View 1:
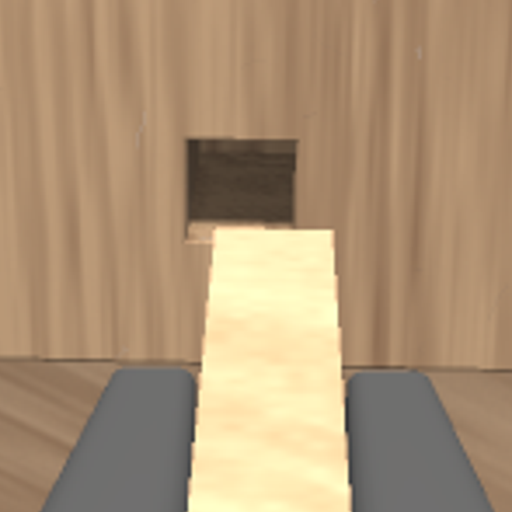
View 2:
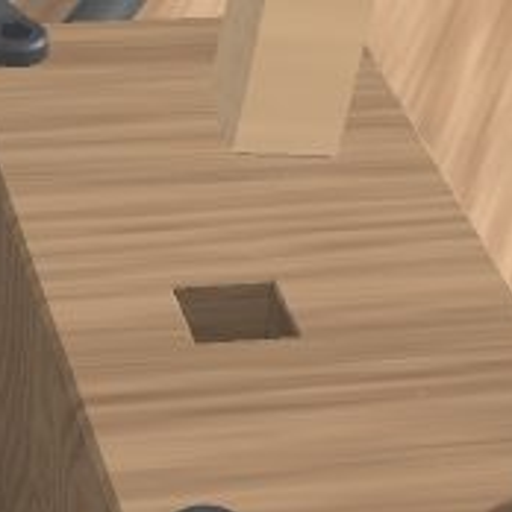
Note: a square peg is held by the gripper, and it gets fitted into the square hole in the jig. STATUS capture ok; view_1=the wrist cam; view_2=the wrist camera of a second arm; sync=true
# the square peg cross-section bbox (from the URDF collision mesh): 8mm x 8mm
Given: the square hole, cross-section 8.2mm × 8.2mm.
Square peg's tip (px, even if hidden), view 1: (272, 282)
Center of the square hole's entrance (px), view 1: (240, 192)
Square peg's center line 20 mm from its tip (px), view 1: (271, 387)
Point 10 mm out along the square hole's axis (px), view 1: (235, 244)
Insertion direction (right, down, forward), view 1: [0.01, -0.44, 0.90]
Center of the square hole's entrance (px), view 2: (234, 310)
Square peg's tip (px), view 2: (269, 132)
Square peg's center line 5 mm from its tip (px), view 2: (283, 71)
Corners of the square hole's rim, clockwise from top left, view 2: (171, 285), (271, 279), (298, 335), (195, 342)
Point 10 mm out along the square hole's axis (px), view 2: (246, 199)
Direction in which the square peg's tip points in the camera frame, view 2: [-0.16, 0.75, 0.64]
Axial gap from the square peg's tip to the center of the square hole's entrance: 17 mm
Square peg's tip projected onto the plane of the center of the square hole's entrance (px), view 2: (247, 330)
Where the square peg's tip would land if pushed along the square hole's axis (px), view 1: (278, 189)
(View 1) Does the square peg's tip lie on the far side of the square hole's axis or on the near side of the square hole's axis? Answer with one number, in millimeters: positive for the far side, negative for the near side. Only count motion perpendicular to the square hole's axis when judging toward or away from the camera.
-1
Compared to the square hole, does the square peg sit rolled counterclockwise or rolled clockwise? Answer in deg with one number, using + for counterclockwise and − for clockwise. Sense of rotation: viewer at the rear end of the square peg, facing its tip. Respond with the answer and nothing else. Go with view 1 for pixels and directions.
0
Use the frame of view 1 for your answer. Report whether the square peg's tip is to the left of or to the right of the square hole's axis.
Right
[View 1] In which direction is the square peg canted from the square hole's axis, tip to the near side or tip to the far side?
Far side
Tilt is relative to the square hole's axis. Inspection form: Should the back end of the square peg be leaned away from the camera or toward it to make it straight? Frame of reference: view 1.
The back end should be leaned 6° away from the camera.
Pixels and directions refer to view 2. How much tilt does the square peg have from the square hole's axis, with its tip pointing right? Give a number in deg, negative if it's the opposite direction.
-6
